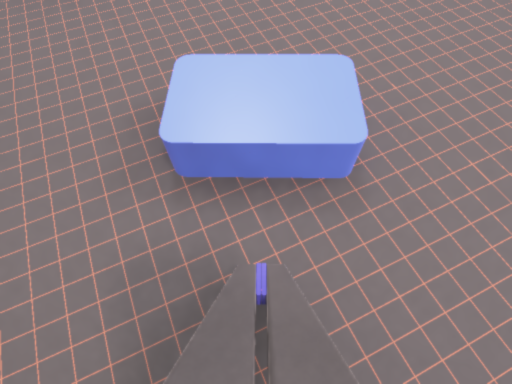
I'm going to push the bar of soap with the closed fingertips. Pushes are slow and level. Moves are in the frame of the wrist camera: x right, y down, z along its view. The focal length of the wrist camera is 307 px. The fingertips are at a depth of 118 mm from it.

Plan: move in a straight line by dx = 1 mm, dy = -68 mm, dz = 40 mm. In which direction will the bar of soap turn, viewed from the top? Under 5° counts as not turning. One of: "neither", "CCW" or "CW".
neither
